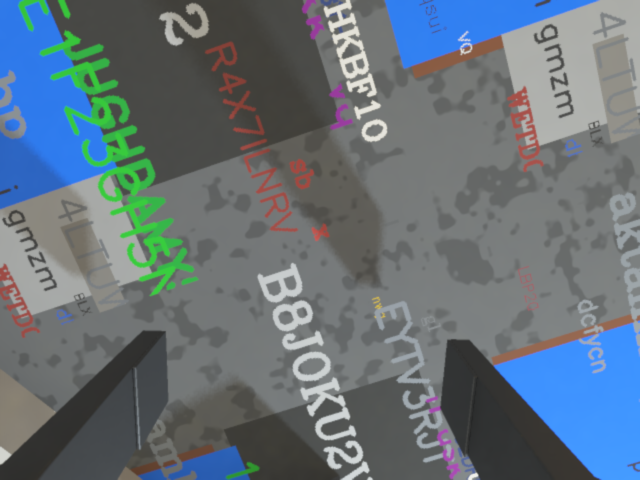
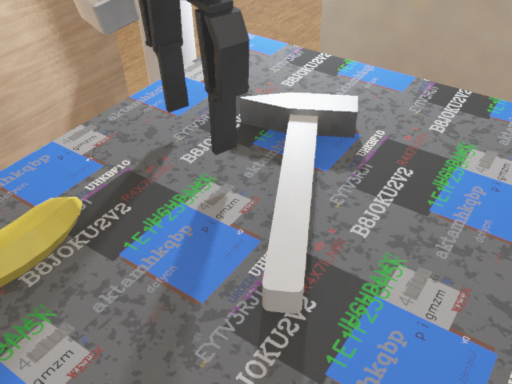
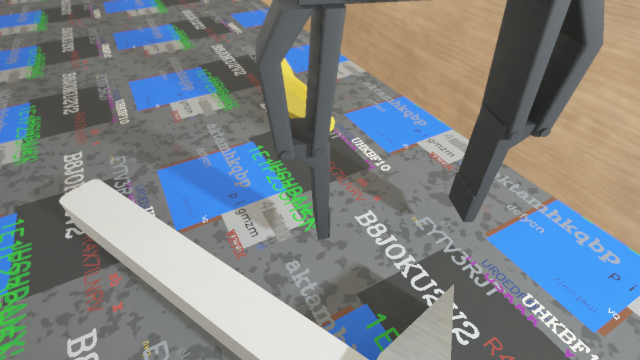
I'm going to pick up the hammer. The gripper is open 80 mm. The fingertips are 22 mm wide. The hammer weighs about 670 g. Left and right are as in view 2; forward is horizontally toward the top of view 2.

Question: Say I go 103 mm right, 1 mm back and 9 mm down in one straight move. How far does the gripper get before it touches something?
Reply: About 43 mm
